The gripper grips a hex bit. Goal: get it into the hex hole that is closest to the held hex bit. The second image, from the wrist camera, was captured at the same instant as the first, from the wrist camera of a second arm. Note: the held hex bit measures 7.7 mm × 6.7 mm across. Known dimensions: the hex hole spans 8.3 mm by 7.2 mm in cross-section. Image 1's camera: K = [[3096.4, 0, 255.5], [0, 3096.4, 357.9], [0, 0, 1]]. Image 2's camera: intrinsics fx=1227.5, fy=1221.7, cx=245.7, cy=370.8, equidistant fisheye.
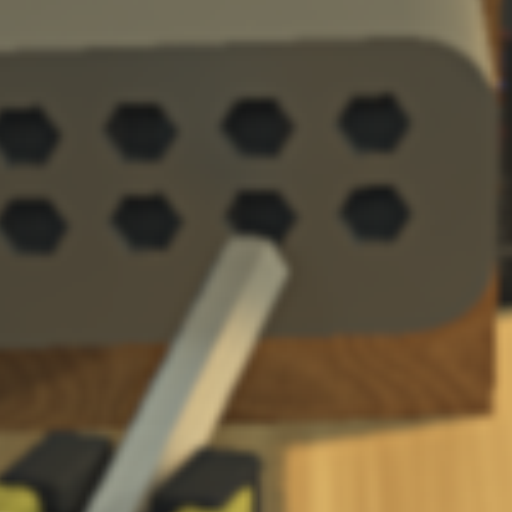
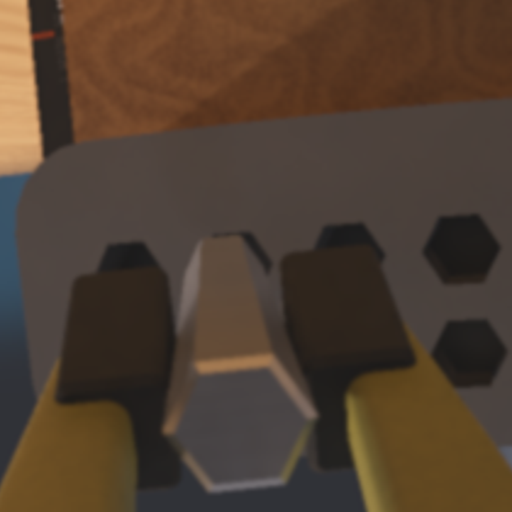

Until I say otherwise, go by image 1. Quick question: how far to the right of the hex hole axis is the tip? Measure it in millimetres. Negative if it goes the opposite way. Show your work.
Tip at (252, 264), hex hole at (259, 218)
Gap along the axis ≈ 8.2 mm
Pushed straight in, it lands at (251, 222)
Its miss has a component of 8.7 px left
Scale that way ≈ 9.56 px/mm
Offset = 8.7 / 9.56 = 0.9 mm
So: -0.9
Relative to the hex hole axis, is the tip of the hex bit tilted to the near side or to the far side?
far side
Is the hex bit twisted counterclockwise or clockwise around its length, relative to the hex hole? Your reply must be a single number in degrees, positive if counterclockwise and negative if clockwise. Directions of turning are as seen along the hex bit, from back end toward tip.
0
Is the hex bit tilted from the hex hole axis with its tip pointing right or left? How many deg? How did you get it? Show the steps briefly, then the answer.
Tip at (252, 264)
30 mm back along its center line: (174, 419)
If it were straight, that would be at (257, 434)
The difference has a component of 81.9 px left
At about 10.59 px/mm, that's 81.9 / 10.59 = 7.7 mm
Its back end leans asin(7.7 / 30) = 15° that way, so its tip points right
So: right, 15 degrees
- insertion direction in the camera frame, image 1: [-0.02, -0.56, 0.83]
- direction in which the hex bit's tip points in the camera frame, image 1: [0.24, -0.51, 0.82]
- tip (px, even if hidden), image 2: (223, 269)
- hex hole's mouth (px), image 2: (235, 266)
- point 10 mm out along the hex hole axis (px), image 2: (210, 276)
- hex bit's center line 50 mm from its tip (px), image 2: (234, 372)
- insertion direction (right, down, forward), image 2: [0.23, -0.18, 0.96]
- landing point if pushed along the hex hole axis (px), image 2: (243, 261)
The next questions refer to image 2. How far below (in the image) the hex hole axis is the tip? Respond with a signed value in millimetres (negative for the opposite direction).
-0.5
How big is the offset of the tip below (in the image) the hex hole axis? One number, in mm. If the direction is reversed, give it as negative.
-0.5
